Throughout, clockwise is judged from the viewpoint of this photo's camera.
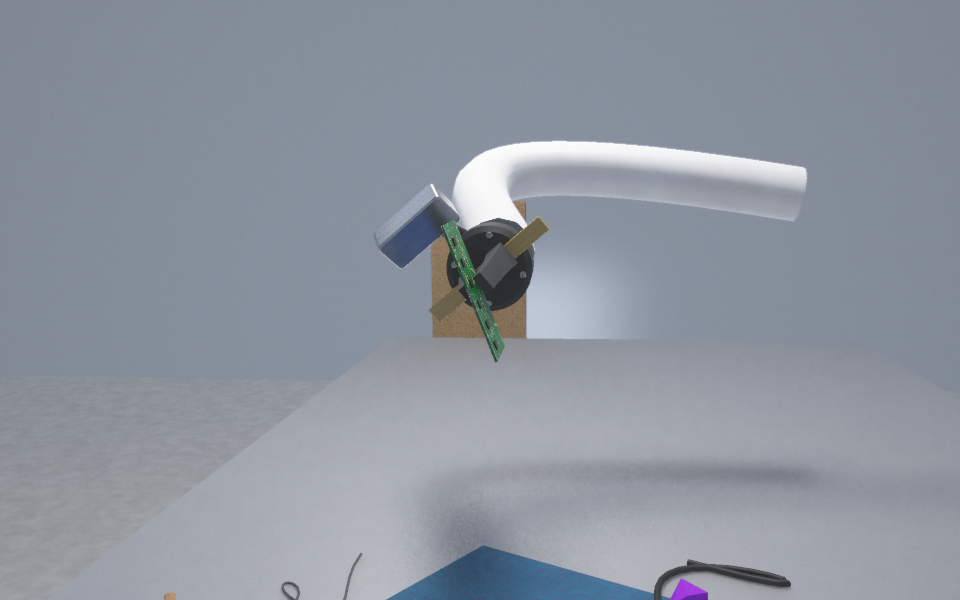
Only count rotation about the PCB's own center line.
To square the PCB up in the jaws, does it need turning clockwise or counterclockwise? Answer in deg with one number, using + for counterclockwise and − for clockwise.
19
